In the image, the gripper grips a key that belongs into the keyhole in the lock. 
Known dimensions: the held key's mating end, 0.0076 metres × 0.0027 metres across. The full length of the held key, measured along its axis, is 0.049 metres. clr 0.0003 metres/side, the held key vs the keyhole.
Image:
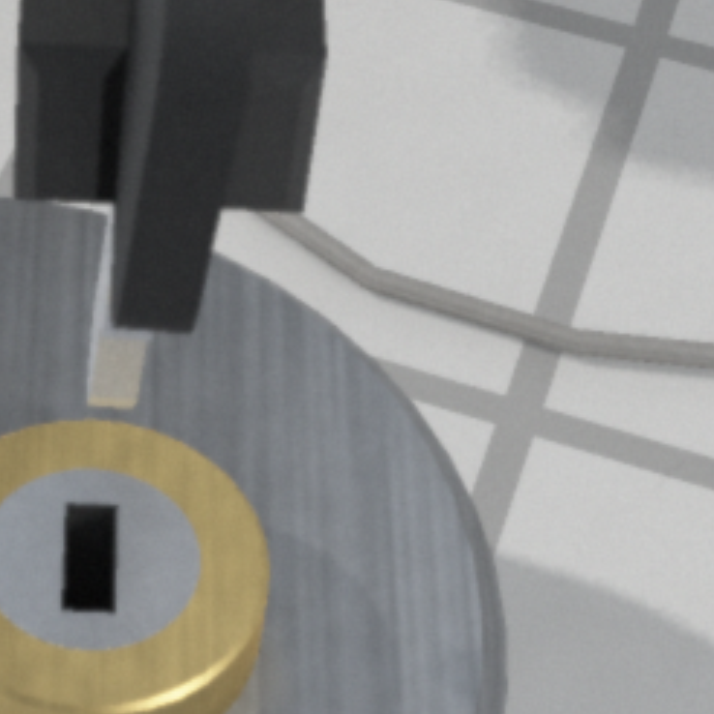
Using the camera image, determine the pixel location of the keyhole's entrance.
x=90, y=557
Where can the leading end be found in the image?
x=110, y=390
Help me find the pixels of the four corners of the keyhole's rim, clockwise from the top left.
x=65, y=502, x=118, y=505, x=115, y=613, x=60, y=611
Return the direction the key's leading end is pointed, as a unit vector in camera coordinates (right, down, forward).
[-0.07, 0.49, 0.87]
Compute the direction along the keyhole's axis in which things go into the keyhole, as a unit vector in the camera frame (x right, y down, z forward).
[-0.02, 0.60, 0.80]
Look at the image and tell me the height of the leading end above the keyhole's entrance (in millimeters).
9.2
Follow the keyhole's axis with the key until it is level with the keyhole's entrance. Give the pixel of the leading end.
x=104, y=483
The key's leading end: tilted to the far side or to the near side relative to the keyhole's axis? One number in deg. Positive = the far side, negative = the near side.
7
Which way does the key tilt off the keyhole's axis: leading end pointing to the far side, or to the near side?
Far side
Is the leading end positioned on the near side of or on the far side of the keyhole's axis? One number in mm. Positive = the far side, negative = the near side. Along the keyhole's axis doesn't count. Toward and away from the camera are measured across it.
5.8
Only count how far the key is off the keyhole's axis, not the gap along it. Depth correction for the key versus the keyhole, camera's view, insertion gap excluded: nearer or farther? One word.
nearer
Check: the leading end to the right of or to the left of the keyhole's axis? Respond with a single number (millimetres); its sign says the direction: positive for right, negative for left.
0.6
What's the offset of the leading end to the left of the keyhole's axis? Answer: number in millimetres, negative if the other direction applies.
-0.6
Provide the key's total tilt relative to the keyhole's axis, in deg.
8
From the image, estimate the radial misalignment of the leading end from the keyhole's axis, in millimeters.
5.8
